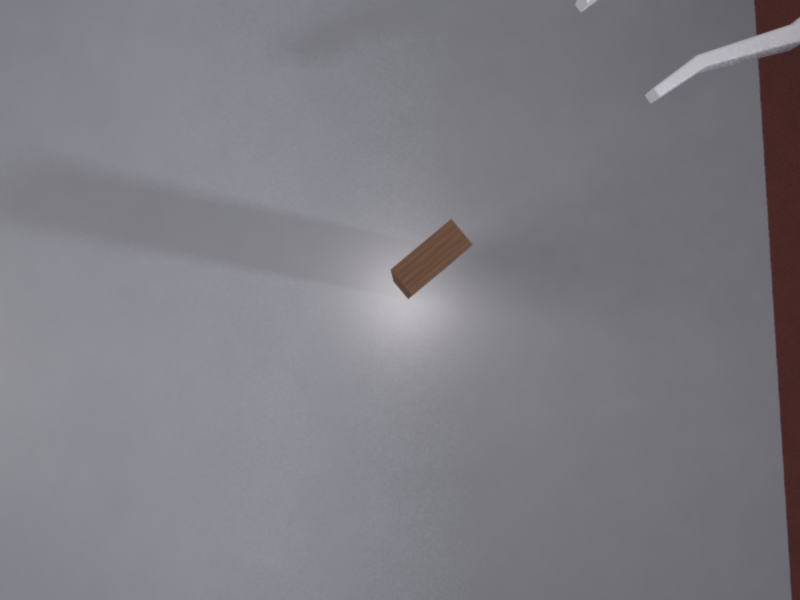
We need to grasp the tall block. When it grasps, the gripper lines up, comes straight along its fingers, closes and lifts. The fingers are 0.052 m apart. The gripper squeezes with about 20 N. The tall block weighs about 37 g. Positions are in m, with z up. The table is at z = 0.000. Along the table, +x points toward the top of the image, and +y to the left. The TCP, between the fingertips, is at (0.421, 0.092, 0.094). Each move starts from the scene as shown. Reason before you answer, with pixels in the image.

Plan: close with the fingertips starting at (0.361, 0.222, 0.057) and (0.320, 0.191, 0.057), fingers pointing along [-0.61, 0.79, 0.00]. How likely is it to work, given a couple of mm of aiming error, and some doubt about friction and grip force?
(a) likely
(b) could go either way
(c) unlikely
Open fingertips: (357, 187) and (414, 261)
Their height above the table: 0.057 m
Way in: a finger hits the tall block at (451, 244).
Answer: c

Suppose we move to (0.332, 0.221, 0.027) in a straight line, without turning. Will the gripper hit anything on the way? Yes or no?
Path of the gripper's tip: (616, 49) to (363, 245)
Height above the table: 0.094 m to 0.027 m
After 0.128 m, a finger hits the tall block at (449, 247).
Answer: Yes

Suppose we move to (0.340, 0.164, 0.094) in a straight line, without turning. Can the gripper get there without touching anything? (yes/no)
Path of the gripper's tip: (616, 49) to (471, 214)
Height above the table: 0.094 m to 0.094 m
Nothing is in the way.
Answer: yes
